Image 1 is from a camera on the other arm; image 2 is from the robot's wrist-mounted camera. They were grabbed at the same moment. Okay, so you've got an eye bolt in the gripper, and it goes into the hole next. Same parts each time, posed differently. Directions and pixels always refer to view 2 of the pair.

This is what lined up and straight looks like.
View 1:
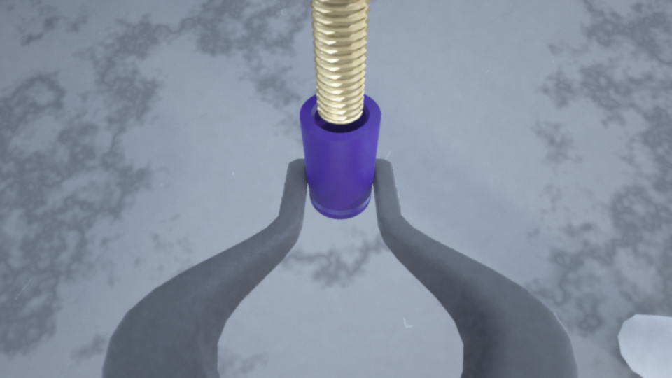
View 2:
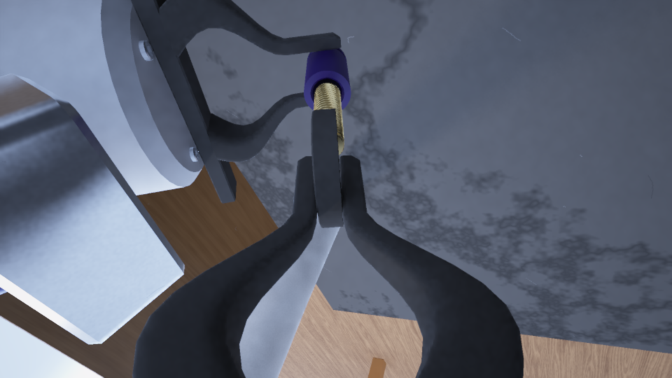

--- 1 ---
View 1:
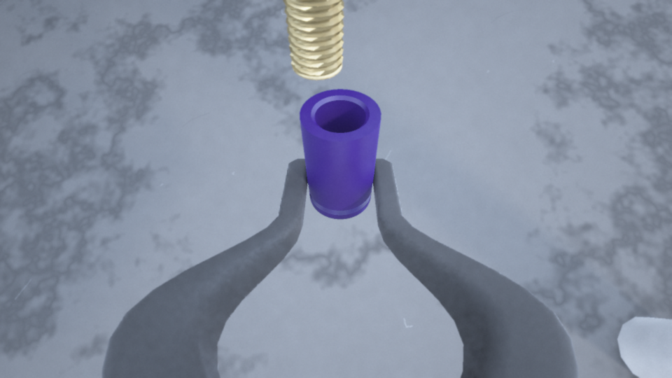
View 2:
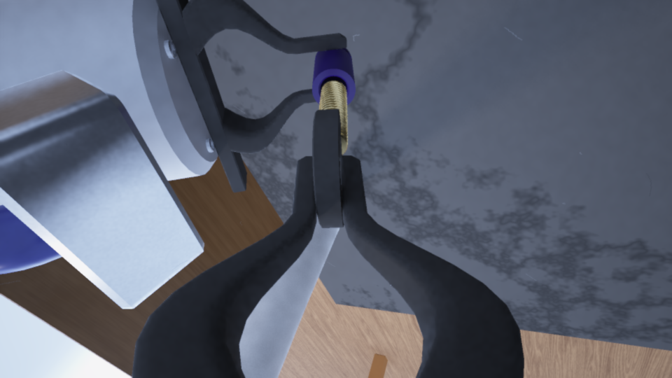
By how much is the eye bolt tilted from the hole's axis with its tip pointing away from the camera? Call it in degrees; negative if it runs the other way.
-1
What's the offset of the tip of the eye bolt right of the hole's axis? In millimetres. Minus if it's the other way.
0.0
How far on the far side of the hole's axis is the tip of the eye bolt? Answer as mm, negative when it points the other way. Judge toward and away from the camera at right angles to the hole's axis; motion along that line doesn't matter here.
-3.5
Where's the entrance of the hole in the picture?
(333, 90)
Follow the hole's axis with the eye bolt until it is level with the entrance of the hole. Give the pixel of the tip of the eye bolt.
(333, 79)

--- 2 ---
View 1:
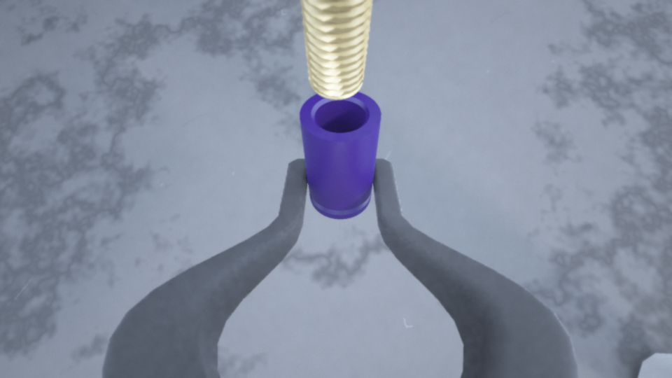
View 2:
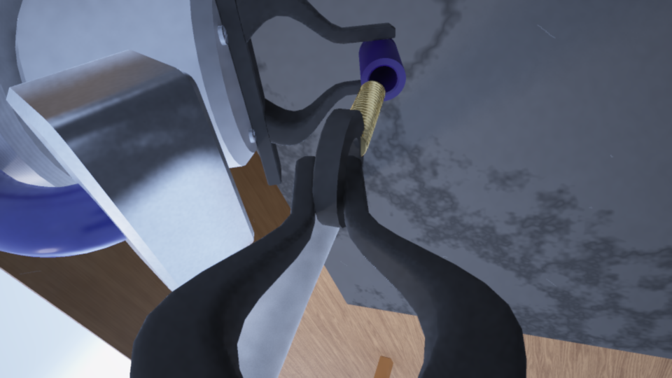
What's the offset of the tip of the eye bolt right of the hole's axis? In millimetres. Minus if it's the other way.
-3.9
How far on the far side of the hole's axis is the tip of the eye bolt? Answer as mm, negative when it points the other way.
-1.3
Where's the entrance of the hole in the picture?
(383, 80)
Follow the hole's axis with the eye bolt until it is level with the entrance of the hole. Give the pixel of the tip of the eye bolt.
(370, 79)
